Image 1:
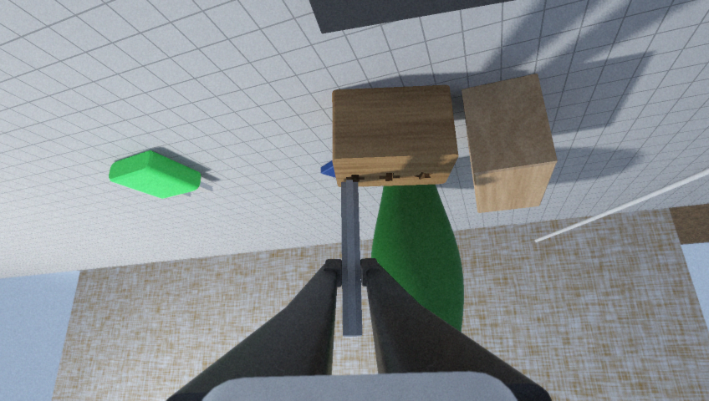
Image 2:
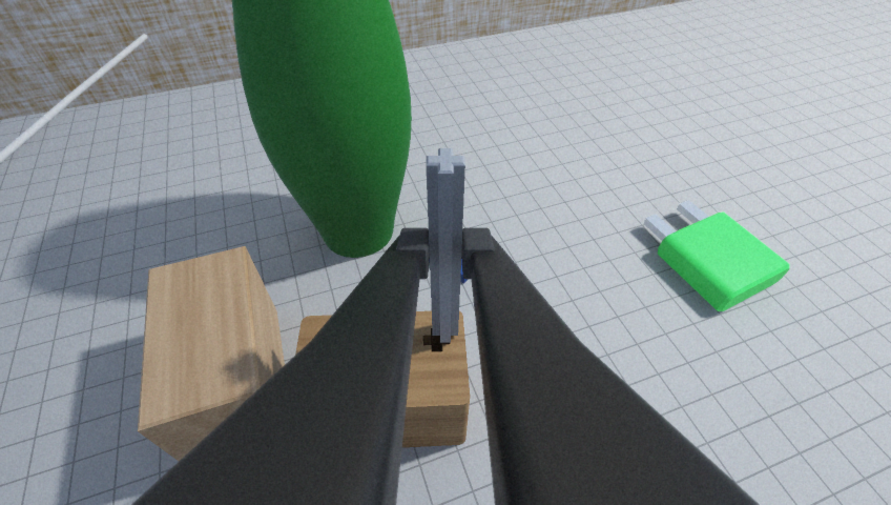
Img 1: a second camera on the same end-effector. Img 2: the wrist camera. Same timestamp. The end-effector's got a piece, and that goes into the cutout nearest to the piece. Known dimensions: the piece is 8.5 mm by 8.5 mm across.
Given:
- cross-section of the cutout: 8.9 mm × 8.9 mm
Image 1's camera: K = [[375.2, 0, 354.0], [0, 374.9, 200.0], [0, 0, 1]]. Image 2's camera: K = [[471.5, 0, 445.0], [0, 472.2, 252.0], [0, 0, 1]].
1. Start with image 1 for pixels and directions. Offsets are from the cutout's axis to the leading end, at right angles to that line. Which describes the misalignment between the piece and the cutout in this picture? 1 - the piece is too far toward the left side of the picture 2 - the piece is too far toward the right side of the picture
1
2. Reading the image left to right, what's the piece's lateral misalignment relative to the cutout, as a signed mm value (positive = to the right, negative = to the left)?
-2.9 mm
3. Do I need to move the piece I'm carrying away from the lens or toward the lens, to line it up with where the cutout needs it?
I need to move it toward the lens.
